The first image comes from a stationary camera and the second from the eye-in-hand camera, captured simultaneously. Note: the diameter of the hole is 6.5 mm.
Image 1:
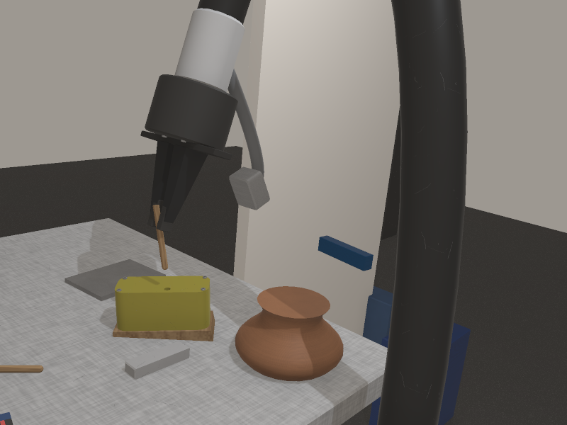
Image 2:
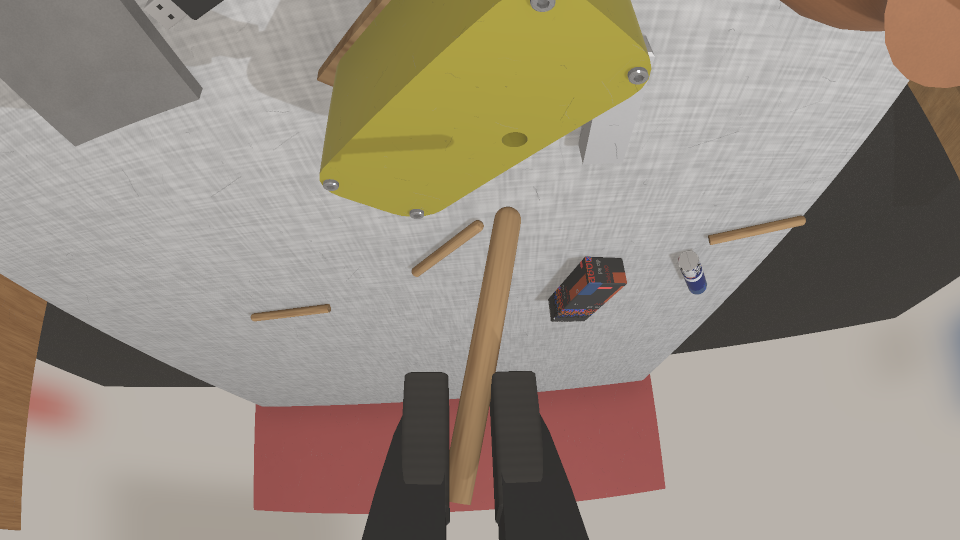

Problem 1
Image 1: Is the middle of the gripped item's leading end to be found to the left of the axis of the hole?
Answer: Yes
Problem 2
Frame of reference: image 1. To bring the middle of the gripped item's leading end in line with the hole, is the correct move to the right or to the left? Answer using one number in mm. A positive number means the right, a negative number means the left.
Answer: 1.1
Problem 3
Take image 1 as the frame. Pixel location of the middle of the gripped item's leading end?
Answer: (165, 269)
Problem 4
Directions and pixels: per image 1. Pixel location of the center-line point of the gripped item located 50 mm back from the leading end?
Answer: (158, 220)
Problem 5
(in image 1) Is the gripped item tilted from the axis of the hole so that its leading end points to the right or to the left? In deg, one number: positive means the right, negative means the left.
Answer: 6
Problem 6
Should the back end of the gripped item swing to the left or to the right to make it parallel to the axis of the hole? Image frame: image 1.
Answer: Right
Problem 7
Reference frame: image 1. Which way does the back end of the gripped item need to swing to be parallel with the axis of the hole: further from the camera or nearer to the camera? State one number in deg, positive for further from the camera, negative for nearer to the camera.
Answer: -10
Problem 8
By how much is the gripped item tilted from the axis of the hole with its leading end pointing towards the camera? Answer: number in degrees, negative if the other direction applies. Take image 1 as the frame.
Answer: 10
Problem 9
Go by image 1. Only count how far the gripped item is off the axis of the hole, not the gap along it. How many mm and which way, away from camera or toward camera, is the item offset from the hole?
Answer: 2.1 mm away from the camera.
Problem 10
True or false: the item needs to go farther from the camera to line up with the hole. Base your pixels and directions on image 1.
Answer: False
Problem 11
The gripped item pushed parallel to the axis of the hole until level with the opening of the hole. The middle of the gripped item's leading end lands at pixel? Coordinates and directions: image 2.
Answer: (505, 139)
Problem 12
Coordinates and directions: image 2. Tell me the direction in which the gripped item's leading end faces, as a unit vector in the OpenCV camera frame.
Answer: [0.19, -0.91, 0.36]
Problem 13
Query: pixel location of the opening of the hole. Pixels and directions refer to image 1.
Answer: (167, 288)
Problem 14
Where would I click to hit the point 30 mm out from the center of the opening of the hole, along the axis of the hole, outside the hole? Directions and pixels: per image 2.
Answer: (522, 248)
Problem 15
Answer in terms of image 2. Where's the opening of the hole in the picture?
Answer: (514, 139)
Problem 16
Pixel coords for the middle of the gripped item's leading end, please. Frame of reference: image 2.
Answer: (509, 208)
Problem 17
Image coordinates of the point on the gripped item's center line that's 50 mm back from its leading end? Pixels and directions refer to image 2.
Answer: (470, 425)
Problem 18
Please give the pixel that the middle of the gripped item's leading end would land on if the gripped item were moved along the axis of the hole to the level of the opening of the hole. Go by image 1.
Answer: (166, 288)
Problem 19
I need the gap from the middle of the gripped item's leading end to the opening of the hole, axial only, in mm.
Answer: 19.9 mm
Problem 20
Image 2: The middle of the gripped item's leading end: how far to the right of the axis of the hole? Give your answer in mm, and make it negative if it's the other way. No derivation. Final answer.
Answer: -2.3
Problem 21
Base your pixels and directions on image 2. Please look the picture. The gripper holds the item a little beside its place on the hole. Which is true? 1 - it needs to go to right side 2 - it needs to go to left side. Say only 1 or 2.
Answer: 1
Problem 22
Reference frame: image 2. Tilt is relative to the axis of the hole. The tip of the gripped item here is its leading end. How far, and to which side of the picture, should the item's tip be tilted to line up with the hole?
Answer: 11° to the left
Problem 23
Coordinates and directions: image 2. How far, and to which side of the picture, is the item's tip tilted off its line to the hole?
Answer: 11° to the right
